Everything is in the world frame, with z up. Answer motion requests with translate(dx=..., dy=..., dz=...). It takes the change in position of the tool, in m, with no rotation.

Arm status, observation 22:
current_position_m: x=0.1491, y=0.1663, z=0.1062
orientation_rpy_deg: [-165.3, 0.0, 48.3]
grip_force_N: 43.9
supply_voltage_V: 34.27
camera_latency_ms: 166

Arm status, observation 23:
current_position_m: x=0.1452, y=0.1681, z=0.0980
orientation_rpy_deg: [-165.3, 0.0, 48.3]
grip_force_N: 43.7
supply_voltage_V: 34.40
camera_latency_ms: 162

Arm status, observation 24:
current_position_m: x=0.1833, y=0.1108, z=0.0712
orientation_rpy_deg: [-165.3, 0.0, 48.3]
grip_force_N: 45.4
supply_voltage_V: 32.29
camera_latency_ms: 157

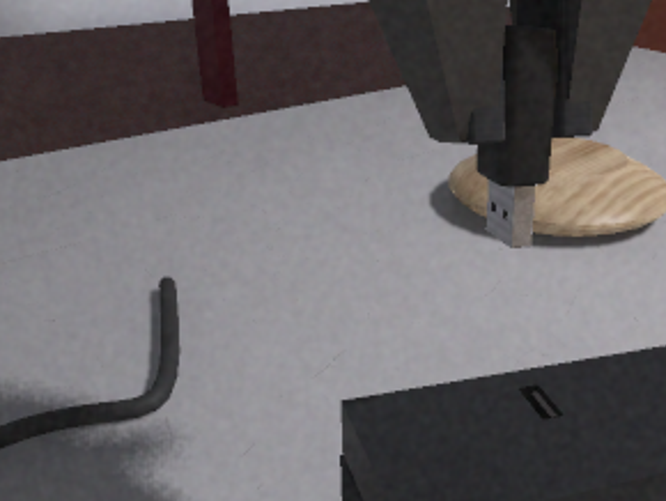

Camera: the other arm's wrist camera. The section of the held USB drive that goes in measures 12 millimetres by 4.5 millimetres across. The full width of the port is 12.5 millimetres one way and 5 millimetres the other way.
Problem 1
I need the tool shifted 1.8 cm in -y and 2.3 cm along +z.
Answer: translate(dx=0.0000, dy=-0.0180, dz=0.0230)

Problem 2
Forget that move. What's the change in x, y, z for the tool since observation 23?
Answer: x=0.0381, y=-0.0573, z=-0.0268

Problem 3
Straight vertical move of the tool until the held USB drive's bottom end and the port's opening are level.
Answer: translate(dx=0.0000, dy=0.0000, dz=-0.0336)
